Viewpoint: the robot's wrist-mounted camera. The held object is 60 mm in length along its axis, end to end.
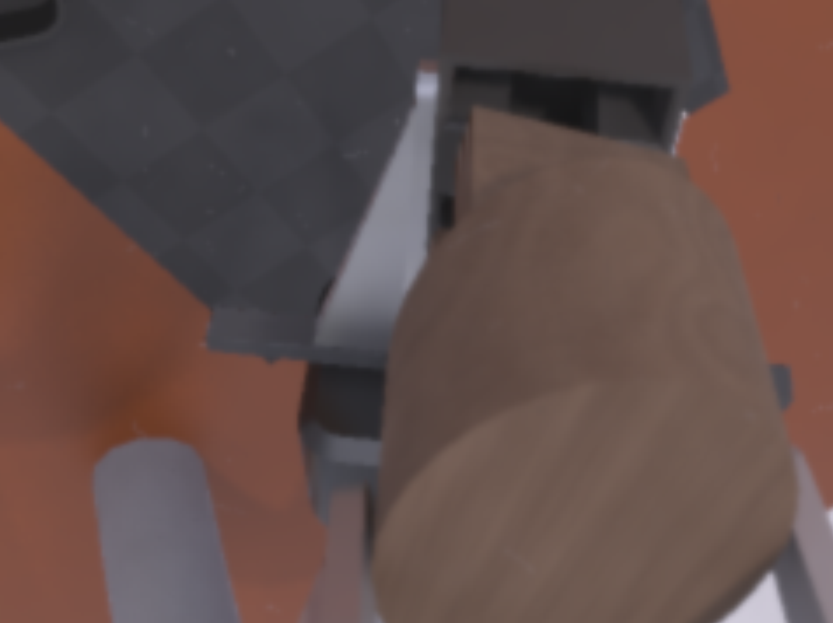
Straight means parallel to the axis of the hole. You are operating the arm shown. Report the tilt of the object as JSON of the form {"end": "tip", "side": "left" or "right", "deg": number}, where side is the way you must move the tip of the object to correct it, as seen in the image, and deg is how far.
{"end": "tip", "side": "right", "deg": 3}
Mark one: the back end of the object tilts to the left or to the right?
right
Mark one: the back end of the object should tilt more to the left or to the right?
left
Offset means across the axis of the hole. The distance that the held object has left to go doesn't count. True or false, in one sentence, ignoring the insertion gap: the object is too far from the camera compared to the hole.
True, it is too far from the camera.
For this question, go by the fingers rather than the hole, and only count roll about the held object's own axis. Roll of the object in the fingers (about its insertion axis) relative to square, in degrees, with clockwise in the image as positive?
20°
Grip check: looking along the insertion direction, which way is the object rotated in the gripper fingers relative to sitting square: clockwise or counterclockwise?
Clockwise
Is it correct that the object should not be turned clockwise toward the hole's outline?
Yes
